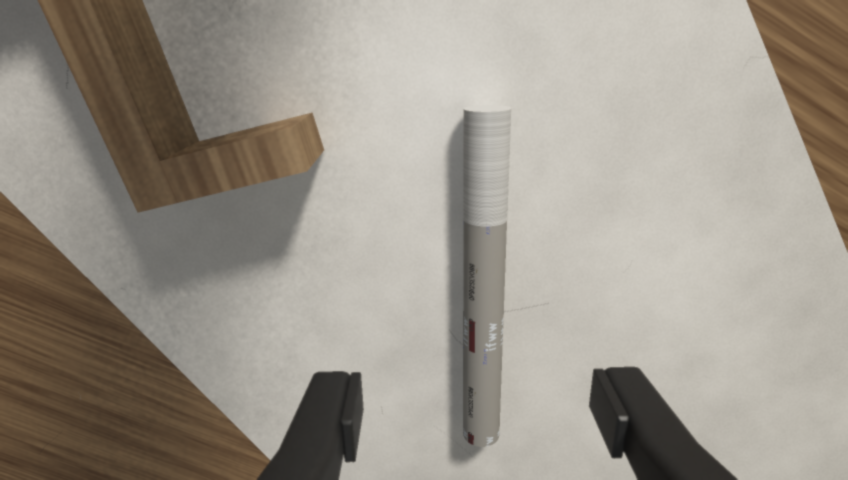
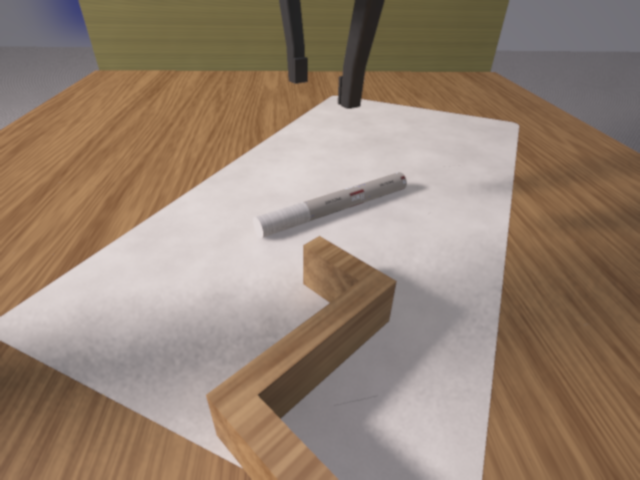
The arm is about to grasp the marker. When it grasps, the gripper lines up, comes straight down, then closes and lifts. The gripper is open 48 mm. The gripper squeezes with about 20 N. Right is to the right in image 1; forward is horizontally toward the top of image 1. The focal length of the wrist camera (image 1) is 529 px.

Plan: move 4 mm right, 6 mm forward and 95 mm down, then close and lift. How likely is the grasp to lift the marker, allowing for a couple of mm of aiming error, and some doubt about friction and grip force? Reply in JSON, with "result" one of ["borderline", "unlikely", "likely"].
{"result": "likely"}

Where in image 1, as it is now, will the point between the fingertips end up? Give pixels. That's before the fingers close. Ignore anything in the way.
(463, 214)

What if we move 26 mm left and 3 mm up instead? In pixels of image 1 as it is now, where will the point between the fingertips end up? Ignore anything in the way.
(350, 396)

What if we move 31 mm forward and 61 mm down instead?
(461, 171)
